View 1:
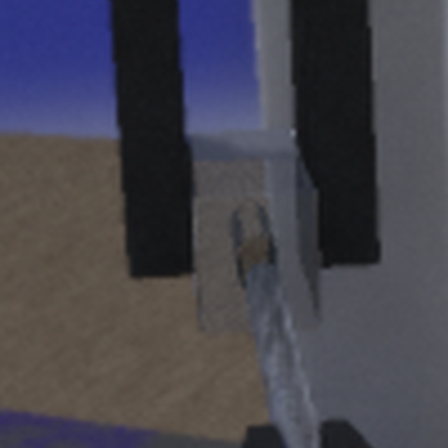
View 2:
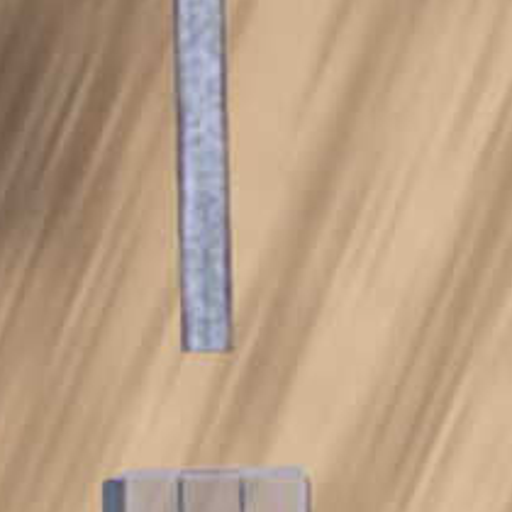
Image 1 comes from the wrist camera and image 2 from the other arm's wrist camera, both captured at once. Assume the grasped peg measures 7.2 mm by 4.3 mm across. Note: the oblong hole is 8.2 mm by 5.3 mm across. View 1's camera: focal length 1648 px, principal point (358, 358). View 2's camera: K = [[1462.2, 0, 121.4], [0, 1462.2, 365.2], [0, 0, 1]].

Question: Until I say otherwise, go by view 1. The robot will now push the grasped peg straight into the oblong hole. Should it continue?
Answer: Yes. It's lined up and straight, so guide it straight in.

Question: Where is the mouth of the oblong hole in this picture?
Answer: (258, 264)

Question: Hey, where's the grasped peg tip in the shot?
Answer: (263, 289)

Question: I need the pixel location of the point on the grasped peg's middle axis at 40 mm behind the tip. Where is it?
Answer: (291, 414)

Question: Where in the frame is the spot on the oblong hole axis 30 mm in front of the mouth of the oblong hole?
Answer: (276, 345)

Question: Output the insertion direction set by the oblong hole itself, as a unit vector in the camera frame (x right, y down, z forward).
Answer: [-0.13, -0.36, 0.92]

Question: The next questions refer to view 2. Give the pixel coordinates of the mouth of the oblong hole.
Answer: (210, 472)

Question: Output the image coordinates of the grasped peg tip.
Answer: (207, 351)

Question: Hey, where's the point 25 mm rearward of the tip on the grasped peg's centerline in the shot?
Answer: (201, 55)

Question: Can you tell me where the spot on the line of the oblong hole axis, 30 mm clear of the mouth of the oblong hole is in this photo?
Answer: (202, 116)

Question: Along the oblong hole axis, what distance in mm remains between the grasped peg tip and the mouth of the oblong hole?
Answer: 10.1 mm

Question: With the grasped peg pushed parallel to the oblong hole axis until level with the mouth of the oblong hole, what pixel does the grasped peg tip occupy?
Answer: (210, 472)

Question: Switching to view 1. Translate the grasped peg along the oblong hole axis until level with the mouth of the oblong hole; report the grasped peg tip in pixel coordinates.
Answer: (258, 264)
